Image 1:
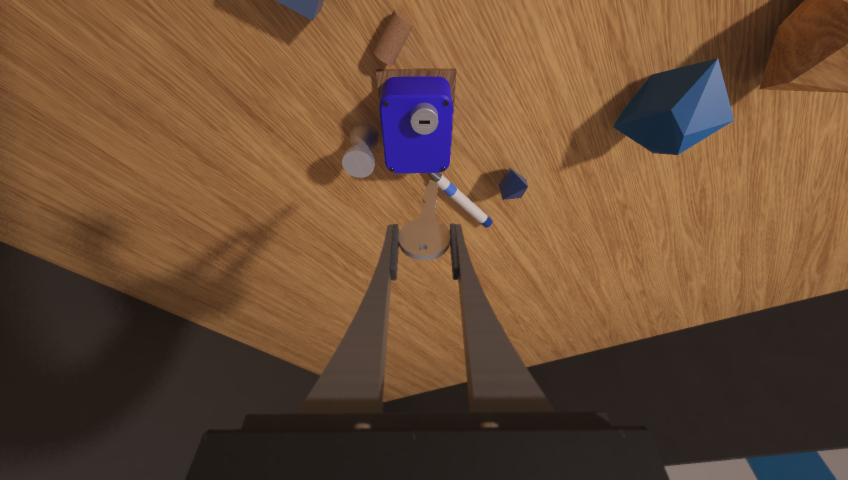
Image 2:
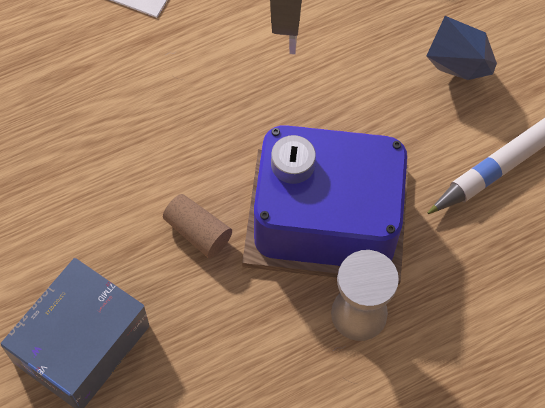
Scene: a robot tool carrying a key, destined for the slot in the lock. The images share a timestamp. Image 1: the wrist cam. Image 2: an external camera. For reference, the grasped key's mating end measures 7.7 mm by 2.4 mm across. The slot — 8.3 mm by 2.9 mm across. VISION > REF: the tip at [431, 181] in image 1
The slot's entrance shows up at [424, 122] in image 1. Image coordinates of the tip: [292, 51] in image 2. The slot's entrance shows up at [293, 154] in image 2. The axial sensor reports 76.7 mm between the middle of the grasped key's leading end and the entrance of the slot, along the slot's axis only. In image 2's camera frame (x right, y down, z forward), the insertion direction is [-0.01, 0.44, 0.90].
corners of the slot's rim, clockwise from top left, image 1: [418, 120], [430, 120], [430, 124], [418, 124]
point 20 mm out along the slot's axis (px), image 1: [424, 136]
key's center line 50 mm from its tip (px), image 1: [423, 245]
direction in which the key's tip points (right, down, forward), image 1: [0.09, -0.72, 0.69]
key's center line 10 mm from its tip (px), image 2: [292, 39]
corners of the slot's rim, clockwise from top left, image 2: [291, 146], [297, 146], [295, 162], [289, 161]
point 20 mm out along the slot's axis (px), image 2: [295, 132]
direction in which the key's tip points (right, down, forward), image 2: [0.00, 0.35, 0.94]
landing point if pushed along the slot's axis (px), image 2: [287, 146]
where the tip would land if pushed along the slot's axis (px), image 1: [429, 118]
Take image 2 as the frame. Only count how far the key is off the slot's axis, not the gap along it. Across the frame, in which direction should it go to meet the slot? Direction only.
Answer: right
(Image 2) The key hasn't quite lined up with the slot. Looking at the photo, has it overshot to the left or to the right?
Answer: It has overshot to the left.
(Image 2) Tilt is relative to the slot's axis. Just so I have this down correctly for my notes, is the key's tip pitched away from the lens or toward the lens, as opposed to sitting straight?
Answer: Away
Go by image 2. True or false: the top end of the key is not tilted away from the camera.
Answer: True
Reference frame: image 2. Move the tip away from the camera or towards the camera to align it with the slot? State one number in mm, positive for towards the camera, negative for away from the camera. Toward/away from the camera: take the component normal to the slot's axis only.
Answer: 3.7
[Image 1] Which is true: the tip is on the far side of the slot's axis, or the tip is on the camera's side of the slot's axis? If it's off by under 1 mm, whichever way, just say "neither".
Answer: camera's side
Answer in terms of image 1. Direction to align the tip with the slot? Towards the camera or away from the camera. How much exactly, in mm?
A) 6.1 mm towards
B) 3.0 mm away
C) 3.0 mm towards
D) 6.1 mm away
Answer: B
